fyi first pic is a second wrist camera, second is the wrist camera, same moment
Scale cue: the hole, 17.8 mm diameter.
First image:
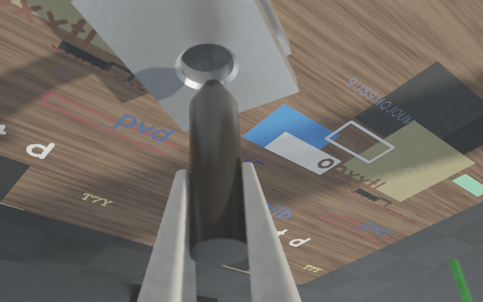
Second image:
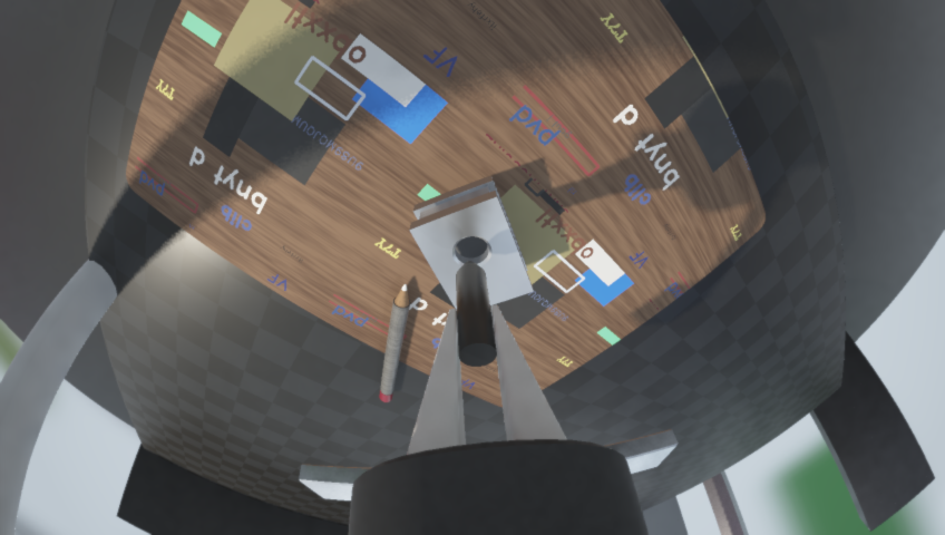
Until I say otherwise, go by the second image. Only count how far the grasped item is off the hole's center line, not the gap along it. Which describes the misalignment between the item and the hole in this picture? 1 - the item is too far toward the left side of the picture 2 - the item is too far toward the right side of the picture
1

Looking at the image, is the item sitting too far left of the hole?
Yes

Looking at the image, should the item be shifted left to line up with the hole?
No

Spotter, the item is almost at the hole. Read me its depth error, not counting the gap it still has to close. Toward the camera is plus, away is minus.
-1.1 mm

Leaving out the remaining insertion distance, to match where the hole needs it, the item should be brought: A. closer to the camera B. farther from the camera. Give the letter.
A

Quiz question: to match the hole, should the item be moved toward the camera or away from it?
Toward it
